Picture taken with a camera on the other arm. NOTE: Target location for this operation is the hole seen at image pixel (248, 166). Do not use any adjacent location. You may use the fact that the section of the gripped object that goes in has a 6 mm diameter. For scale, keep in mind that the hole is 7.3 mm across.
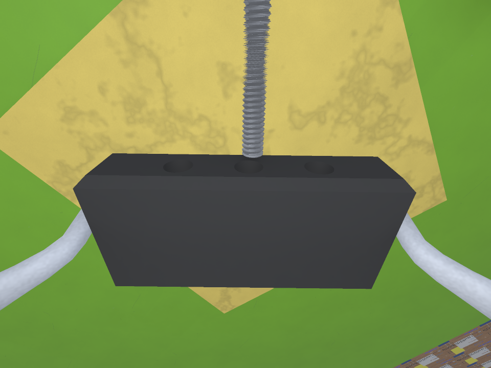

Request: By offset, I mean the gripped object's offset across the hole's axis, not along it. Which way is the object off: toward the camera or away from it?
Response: Away from the camera, 7.2 mm.
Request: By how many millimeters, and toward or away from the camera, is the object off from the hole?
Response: 7.2 mm away from the camera.
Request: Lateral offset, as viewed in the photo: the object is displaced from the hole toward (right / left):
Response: Right
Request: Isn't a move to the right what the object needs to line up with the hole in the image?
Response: No
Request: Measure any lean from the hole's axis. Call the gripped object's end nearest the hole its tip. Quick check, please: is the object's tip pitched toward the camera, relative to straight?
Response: Yes
